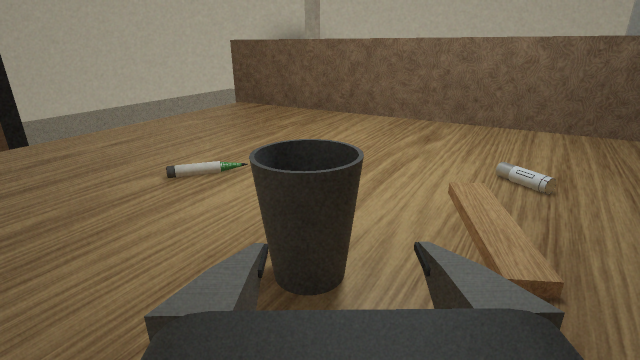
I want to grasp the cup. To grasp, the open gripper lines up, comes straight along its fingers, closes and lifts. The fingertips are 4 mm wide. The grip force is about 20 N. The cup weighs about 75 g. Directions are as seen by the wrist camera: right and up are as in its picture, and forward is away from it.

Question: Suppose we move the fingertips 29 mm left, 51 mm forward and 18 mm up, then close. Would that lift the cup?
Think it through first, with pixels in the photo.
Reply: Open fingertips: (235, 205) and (349, 203)
Their height above the table: 78 mm
Way in: clear.
The fingers overlap it by 3 mm from their tips.
They only catch its edge, so the first finger pushes it aside.
Answer: No.

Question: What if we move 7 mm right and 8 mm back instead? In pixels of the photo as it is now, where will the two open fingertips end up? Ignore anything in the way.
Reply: (279, 250) and (431, 248)

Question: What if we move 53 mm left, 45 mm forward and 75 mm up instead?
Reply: (194, 115) and (311, 114)

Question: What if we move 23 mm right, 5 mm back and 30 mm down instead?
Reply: (313, 309) and (463, 308)

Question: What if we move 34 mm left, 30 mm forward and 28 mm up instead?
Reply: (218, 189) and (343, 188)
